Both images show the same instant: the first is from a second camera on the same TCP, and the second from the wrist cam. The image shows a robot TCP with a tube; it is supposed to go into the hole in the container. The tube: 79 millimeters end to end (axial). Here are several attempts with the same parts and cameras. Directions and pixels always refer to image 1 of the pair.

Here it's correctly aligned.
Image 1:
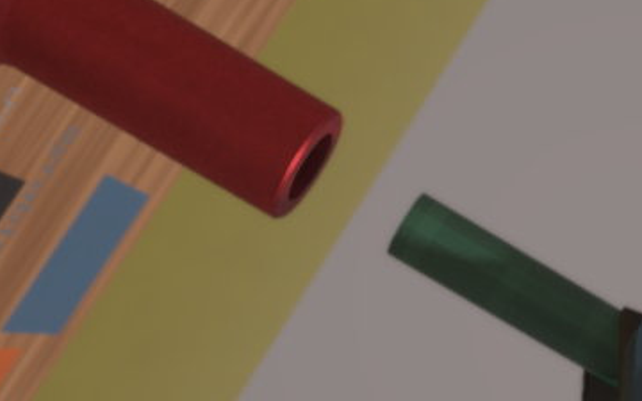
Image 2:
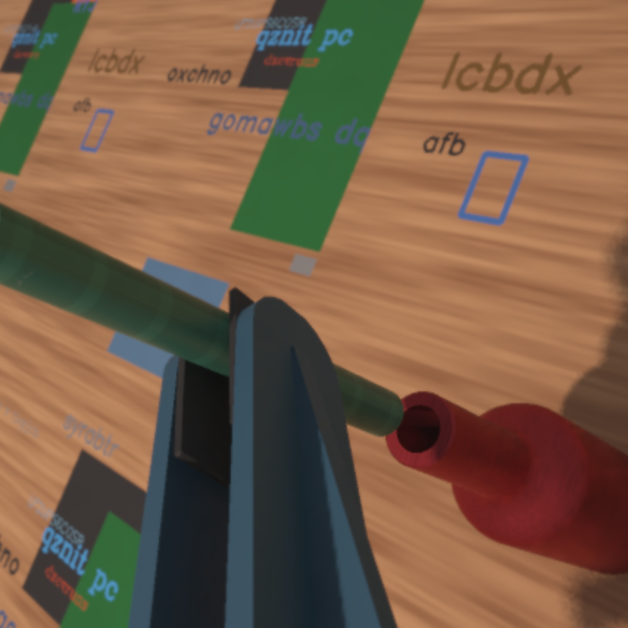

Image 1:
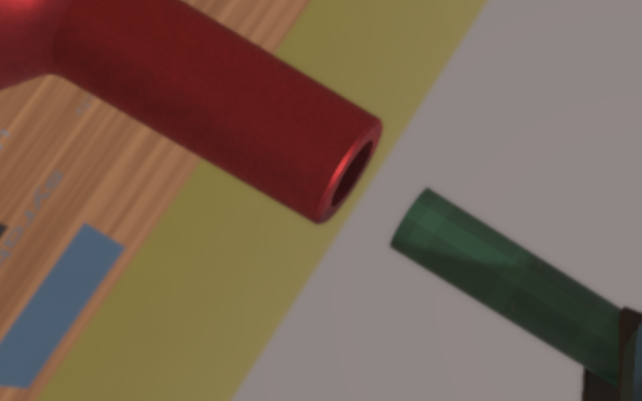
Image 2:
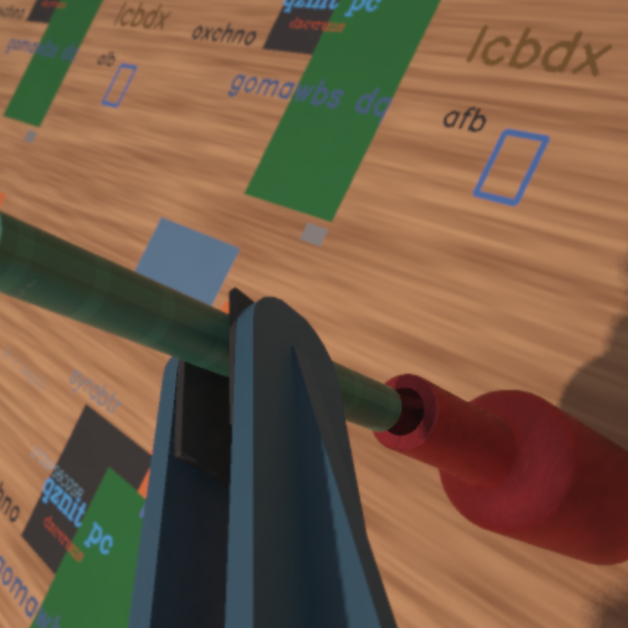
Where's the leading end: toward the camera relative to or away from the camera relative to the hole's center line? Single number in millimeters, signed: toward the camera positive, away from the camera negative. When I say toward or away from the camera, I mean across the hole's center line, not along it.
1.2

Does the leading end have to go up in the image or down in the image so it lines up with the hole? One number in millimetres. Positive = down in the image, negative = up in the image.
-1.0
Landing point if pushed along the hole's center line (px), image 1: (345, 180)
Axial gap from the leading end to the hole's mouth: 7.9 mm

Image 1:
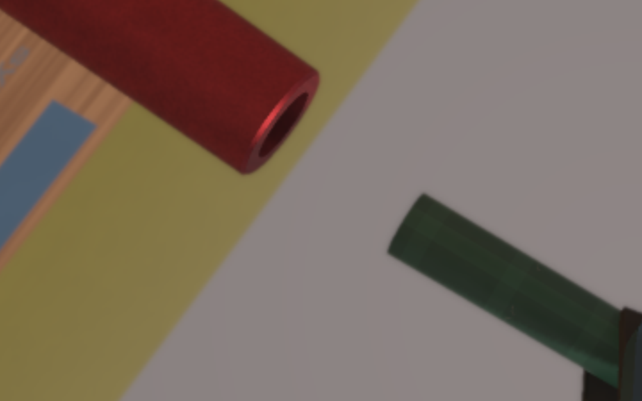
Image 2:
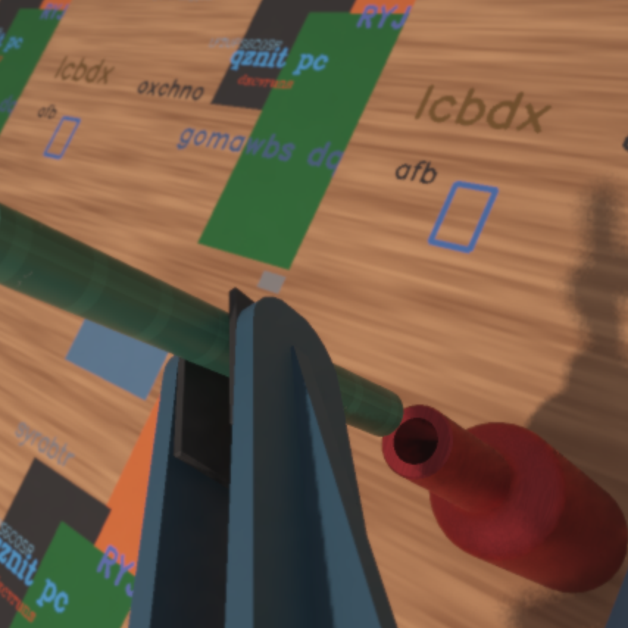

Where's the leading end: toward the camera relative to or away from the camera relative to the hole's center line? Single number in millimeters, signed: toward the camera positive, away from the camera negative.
-0.9

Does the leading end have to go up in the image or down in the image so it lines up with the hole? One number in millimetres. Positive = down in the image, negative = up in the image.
-1.2
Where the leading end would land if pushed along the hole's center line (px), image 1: (278, 134)
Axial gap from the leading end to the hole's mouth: 16.2 mm

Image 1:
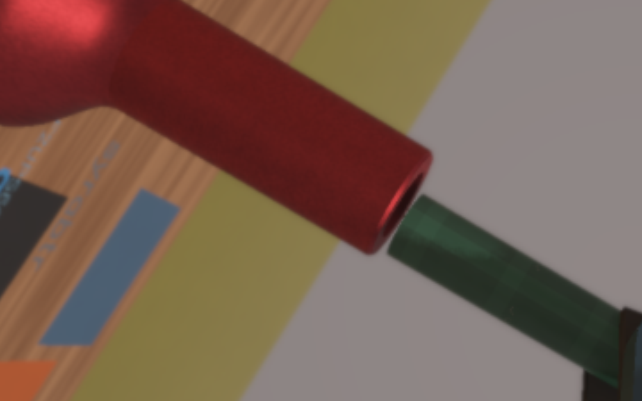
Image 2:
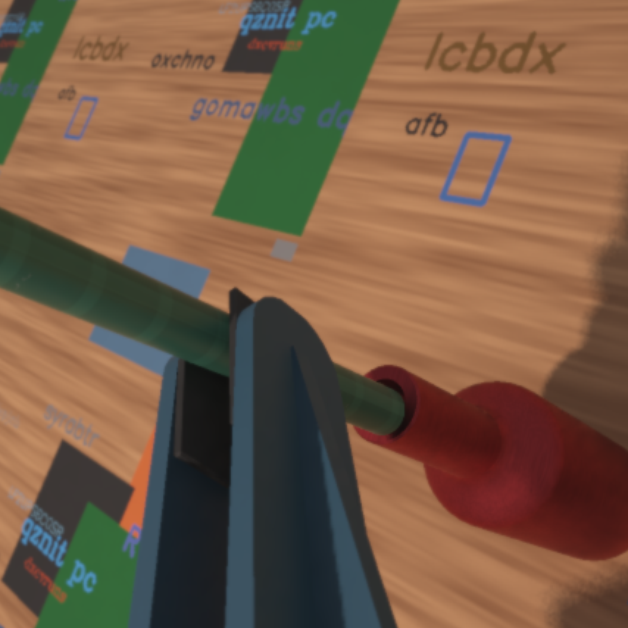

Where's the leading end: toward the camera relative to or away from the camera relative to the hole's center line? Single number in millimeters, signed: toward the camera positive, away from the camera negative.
1.4

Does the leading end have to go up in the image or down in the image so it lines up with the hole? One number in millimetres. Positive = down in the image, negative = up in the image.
-1.7
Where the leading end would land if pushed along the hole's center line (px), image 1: (393, 217)
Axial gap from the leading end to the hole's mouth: 1.4 mm

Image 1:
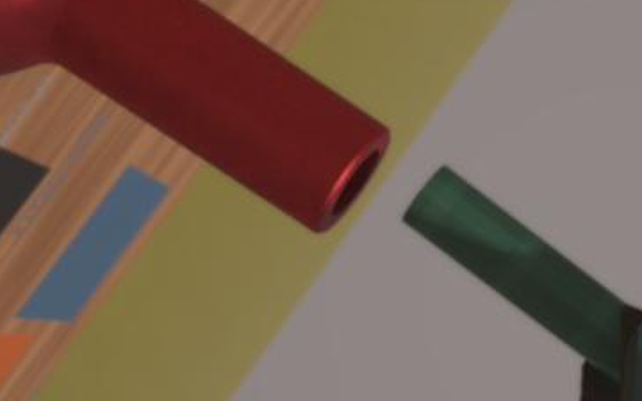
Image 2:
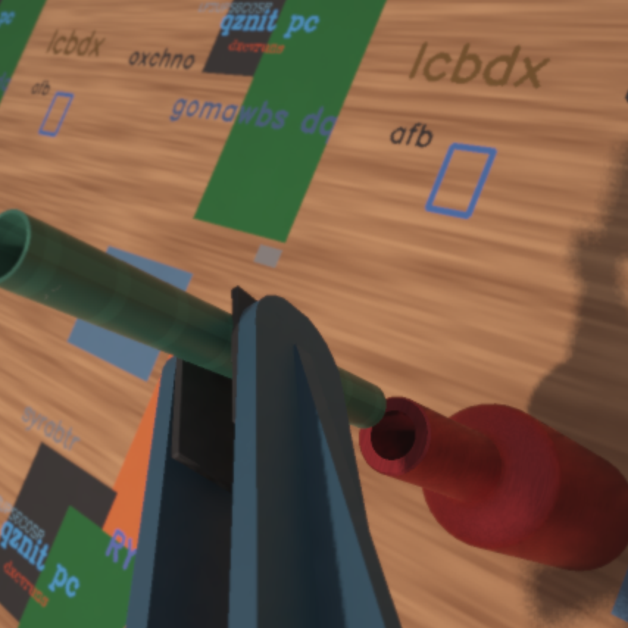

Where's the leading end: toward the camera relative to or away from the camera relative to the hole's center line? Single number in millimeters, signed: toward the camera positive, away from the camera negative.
-3.1

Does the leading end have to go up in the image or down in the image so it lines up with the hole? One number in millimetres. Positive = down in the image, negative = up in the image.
3.2
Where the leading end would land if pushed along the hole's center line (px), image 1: (376, 161)
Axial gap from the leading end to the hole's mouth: 6.1 mm
